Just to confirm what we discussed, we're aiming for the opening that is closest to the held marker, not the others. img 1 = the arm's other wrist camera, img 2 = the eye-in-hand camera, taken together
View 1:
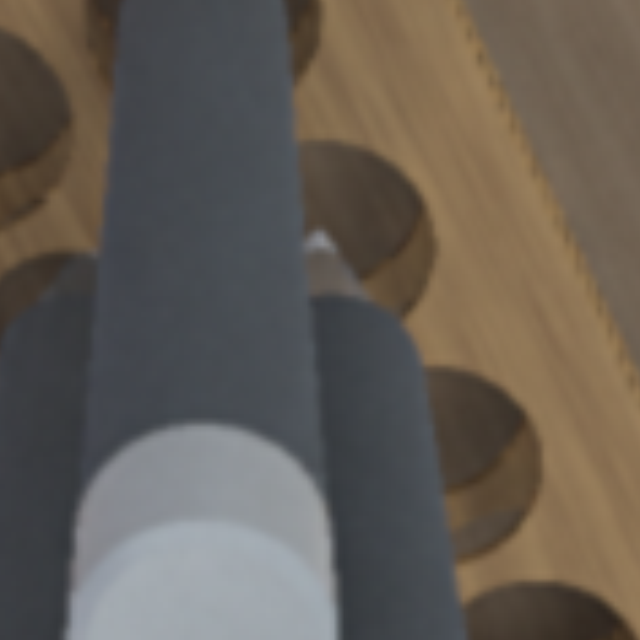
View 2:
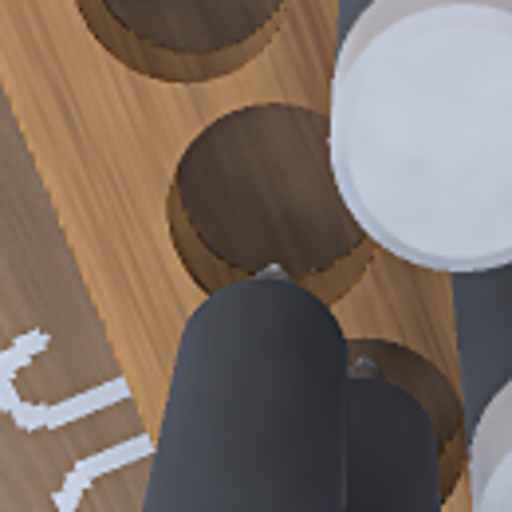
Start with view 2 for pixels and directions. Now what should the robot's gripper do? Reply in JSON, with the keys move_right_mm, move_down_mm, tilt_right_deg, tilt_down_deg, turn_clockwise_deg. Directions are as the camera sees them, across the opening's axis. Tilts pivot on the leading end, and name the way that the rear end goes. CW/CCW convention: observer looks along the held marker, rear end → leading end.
{"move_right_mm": -0.1, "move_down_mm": -3.8, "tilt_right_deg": 0, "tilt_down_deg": 0, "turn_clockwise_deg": 0}
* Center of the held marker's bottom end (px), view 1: (317, 239)
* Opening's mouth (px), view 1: (318, 248)
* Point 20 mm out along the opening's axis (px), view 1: (326, 331)
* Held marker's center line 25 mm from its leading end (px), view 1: (327, 346)
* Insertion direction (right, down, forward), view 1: [0.06, -0.38, 0.92]
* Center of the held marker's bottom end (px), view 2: (274, 271)
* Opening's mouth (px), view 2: (275, 213)
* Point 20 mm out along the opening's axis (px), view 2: (269, 263)
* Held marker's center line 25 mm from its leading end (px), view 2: (265, 341)
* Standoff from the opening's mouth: 7.7 mm
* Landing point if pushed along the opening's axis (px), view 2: (277, 252)
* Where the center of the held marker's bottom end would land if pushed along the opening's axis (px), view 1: (314, 209)
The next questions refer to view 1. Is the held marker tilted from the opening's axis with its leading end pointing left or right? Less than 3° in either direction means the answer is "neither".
neither
